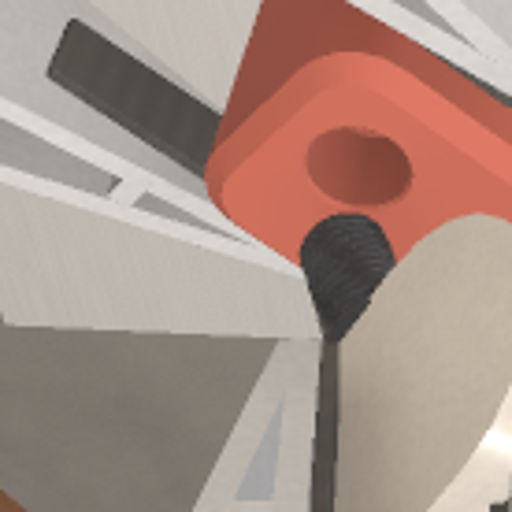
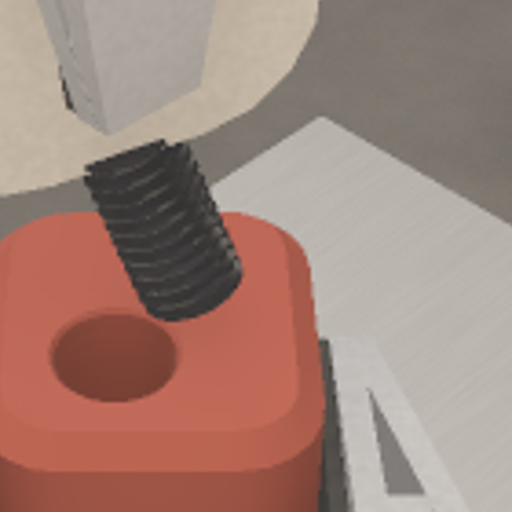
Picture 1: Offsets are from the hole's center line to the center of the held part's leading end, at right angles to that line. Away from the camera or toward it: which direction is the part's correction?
Toward the camera.
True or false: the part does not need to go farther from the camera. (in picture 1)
True
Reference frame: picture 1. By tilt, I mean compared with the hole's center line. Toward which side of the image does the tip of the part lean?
Left
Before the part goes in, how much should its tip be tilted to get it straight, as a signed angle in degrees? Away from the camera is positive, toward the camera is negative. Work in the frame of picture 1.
-15°
